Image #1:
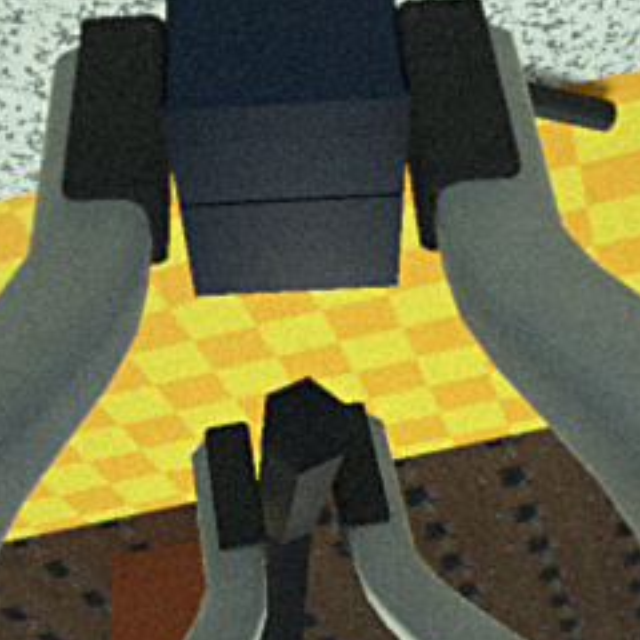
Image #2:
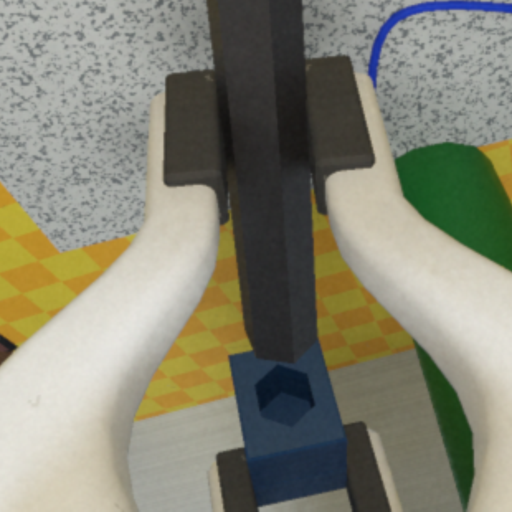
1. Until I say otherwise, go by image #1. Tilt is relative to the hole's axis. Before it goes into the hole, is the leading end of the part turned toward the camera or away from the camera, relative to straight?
toward
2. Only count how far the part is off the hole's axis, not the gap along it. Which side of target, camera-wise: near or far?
Near.
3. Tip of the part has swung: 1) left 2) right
2
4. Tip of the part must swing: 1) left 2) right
1
